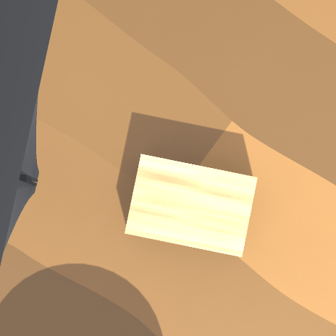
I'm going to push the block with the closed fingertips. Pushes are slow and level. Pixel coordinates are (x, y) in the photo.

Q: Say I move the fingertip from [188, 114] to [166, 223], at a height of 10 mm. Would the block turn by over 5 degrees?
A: Yes

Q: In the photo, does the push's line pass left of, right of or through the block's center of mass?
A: Left of it
